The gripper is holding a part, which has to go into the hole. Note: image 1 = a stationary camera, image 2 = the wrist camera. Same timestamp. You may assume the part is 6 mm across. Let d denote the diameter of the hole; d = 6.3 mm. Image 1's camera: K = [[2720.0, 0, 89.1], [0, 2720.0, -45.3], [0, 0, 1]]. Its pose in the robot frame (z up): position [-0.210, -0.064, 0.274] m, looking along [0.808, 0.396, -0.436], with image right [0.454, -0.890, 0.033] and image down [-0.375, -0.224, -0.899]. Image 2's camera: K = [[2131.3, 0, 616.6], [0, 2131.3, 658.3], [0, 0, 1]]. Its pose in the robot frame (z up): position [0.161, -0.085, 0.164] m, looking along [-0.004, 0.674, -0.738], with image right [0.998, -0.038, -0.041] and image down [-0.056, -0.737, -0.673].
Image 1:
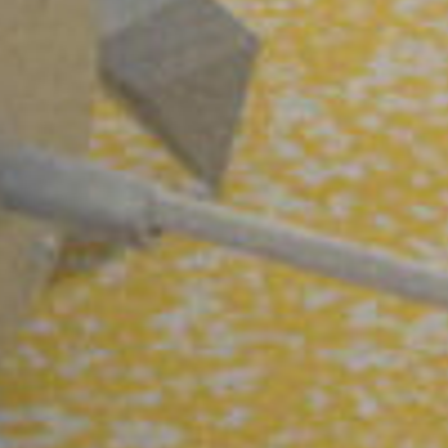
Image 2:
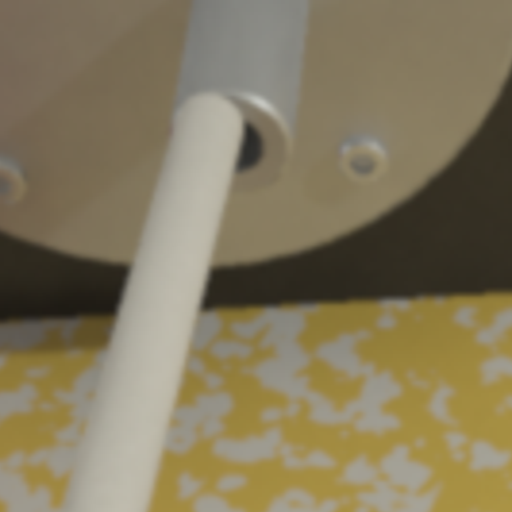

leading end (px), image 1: [158, 209]
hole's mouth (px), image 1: [159, 219]
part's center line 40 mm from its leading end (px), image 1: [391, 274]
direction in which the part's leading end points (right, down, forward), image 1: [-0.87, -0.20, 0.45]
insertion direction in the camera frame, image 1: [-0.89, -0.22, 0.40]
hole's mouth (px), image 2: [230, 145]
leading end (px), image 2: [210, 122]
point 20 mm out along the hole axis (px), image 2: [211, 275]
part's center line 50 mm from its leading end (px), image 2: [115, 469]
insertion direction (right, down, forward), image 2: [-0.04, -0.74, 0.67]
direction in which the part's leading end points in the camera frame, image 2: [0.01, -0.71, 0.70]
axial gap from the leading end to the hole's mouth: 0 mm
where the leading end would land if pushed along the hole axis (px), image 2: [211, 120]
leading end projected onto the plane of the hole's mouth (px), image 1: [156, 208]
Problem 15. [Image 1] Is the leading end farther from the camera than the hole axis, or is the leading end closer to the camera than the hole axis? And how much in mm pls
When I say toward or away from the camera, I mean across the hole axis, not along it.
closer, 3 mm
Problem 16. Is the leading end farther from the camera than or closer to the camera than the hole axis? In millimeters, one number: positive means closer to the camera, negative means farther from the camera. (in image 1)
3
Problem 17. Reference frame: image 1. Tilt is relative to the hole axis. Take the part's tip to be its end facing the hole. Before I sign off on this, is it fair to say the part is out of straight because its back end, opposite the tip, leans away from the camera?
No
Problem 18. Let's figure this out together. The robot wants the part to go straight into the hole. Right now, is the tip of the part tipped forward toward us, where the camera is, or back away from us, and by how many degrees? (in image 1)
Back away from us, 4 degrees.
